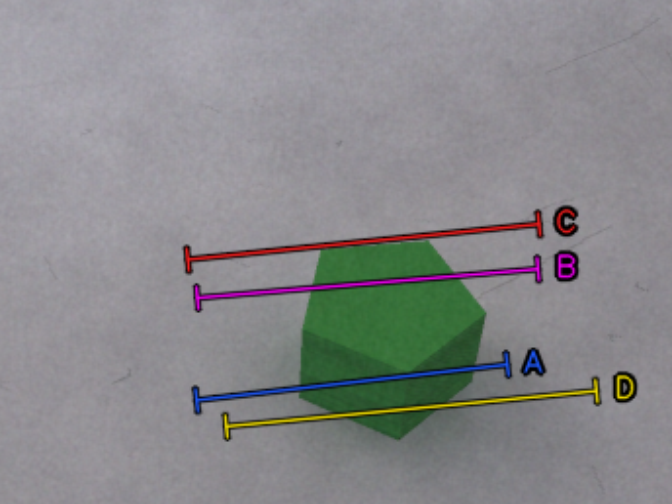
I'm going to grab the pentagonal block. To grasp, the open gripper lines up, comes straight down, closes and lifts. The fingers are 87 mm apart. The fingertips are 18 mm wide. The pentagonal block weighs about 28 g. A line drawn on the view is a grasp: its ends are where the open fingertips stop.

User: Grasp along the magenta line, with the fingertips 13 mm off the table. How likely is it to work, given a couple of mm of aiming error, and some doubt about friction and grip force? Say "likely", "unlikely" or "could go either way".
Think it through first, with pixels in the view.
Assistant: Open fingertips: [197, 297] and [538, 269]
Way in: clear.
The fingers overlap it by 12 mm from their tips.
Width at the pads: 31 mm
Once gripped, the pads press on it about 20° from head-on.
Weight: about 28 g
Center of mass: [384, 334], 15 mm horizontally from the middle of where it's gripped
The pads can hold that.
Answer: likely
